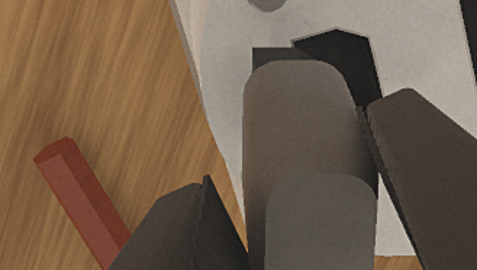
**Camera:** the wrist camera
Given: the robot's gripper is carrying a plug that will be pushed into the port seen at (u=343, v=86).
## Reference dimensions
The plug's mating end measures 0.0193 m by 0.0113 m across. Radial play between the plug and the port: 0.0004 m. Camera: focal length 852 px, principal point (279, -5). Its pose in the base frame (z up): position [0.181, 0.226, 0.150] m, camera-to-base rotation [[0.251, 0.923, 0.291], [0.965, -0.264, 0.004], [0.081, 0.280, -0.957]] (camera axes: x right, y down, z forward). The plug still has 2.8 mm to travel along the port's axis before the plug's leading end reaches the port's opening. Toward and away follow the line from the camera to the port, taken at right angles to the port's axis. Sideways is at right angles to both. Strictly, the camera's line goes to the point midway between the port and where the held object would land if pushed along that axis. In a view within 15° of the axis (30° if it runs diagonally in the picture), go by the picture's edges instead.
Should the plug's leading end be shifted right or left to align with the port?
Right

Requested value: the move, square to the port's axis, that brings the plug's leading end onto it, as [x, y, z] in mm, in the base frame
[1.4, 9.9, -0.8]

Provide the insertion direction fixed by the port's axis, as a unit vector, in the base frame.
[0.00, -0.08, -1.00]

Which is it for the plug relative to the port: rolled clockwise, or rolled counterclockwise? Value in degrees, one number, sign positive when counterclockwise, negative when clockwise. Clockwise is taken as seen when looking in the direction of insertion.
-16

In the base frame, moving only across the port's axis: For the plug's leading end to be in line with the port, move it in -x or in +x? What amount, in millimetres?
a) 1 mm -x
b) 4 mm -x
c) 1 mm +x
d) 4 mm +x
c

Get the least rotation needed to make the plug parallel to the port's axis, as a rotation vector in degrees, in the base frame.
[-4, -1, 0]

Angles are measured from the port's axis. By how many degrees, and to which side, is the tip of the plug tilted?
4° to the right

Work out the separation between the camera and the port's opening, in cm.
14.2 cm

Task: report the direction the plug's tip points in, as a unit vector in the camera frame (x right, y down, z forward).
[-0.09, -0.29, 0.95]

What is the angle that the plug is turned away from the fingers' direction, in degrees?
9 degrees

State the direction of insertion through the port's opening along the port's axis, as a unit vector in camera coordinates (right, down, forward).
[-0.15, -0.26, 0.95]

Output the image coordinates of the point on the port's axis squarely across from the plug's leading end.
(346, 92)

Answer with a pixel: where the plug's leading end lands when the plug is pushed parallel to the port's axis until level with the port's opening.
(283, 96)

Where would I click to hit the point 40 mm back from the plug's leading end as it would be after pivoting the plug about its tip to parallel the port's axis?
(342, 233)
